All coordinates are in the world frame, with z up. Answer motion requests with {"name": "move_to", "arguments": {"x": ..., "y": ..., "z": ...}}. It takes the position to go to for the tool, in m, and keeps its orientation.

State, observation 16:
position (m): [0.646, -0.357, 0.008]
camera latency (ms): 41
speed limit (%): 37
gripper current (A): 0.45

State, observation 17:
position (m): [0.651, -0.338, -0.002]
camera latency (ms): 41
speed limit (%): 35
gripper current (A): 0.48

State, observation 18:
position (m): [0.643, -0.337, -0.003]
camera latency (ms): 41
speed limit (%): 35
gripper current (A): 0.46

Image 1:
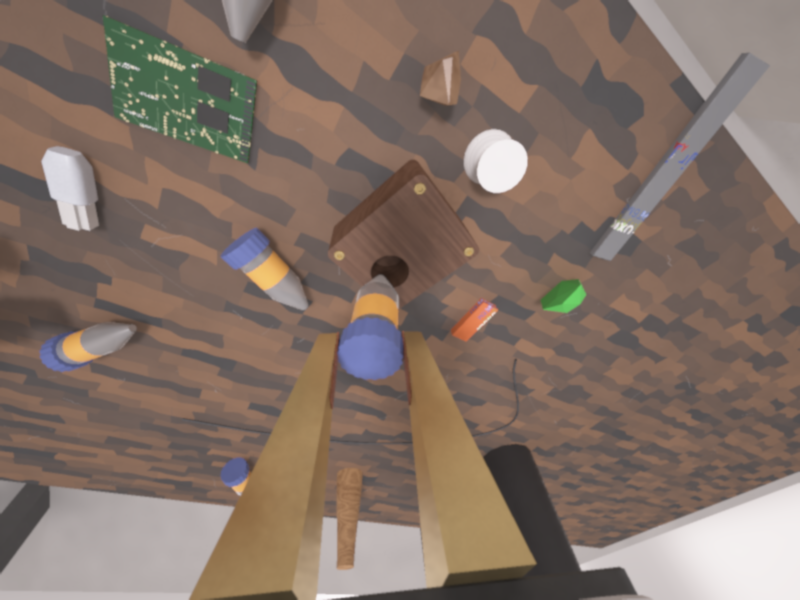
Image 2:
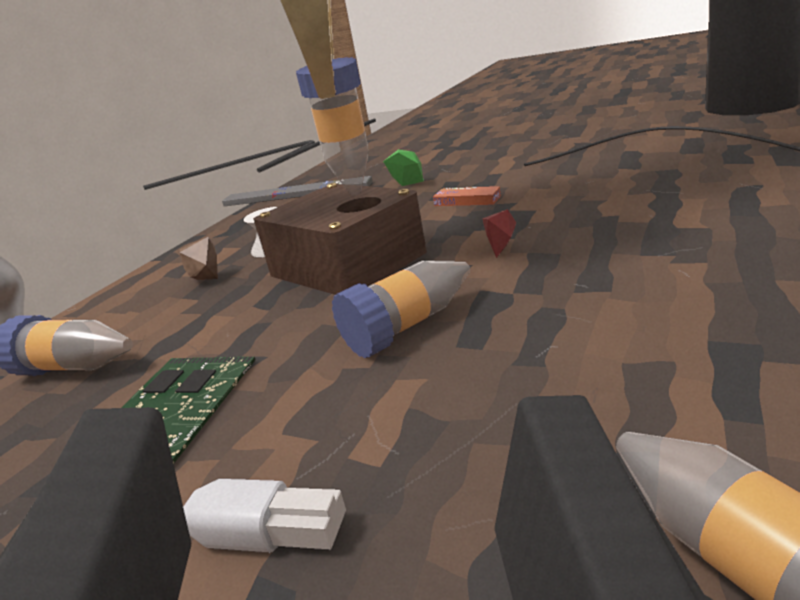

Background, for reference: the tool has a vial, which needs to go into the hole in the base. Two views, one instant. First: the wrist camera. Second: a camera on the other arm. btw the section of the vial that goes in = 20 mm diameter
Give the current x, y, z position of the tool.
[0.643, -0.337, -0.003]
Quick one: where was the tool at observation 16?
[0.646, -0.357, 0.008]
